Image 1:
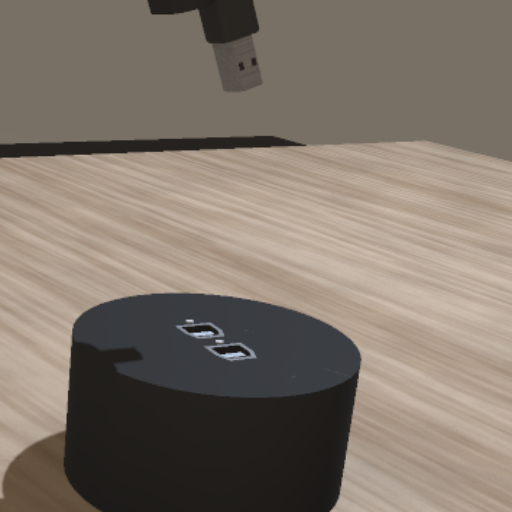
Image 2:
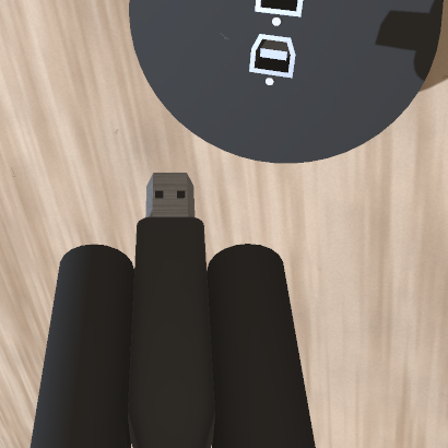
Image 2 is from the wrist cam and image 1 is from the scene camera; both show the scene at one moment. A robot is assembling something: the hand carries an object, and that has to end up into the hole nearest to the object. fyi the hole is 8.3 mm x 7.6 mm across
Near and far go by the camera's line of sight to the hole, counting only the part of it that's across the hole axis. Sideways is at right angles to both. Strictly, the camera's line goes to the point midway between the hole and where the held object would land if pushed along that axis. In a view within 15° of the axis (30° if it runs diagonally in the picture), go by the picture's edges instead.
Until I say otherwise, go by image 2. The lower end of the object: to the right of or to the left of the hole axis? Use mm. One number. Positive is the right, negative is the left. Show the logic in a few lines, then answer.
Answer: Leading end at (170, 188), hole at (272, 55)
Gap along the axis ≈ 62.0 mm
Pushed straight in, it lands at (256, 49)
Its miss has a component of 17.1 px to the left
Scale that way ≈ 4.16 px/mm
Offset = 17.1 / 4.16 = 4.1 mm
Answer: -4.1

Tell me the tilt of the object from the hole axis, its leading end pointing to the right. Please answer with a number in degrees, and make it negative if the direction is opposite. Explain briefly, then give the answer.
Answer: Leading end at (170, 188)
30 mm back along its center line: (170, 331)
If it were straight, that would be at (96, 305)
The difference has a component of 77.2 px to the right
At about 7.27 px/mm, that's 77.2 / 7.27 = 10.6 mm
Its rear end leans asin(10.6 / 30) = 21° that way, so its leading end points to the left
Answer: -21
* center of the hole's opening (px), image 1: (202, 330)
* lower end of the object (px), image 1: (245, 87)
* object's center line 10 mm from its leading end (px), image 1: (235, 45)
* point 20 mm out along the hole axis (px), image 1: (210, 255)
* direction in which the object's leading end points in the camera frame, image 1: [0.24, 0.89, 0.39]
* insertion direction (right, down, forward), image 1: [-0.11, 0.94, 0.31]
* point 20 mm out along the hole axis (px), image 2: (252, 91)
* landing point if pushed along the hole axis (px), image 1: (217, 331)
